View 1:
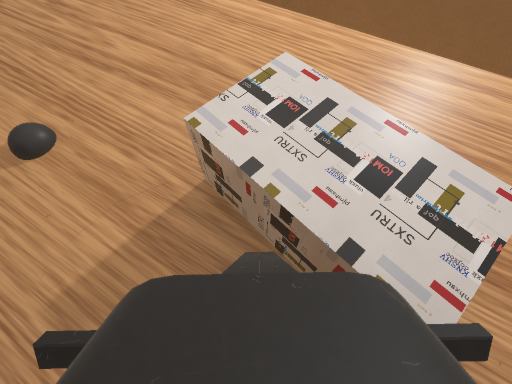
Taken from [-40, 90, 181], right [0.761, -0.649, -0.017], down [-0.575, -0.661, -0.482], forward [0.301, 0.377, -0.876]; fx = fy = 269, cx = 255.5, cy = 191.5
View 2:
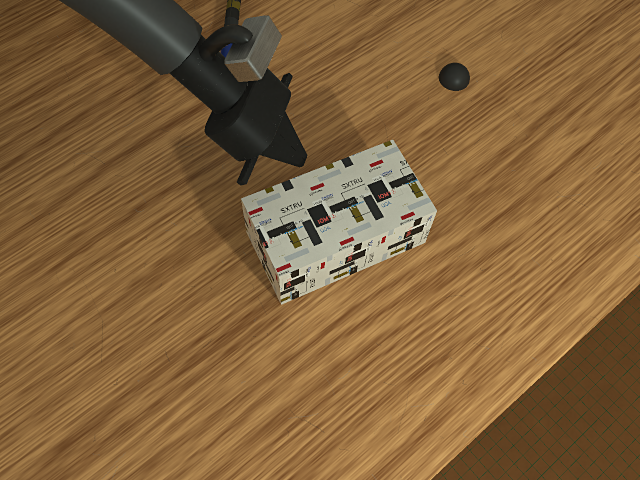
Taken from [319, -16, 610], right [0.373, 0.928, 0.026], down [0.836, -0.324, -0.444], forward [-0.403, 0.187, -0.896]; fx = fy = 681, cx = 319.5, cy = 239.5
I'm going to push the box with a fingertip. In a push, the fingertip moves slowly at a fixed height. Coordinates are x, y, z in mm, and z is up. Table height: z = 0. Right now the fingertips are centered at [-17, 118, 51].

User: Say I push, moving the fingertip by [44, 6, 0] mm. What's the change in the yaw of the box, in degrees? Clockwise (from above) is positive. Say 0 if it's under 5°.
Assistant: 0
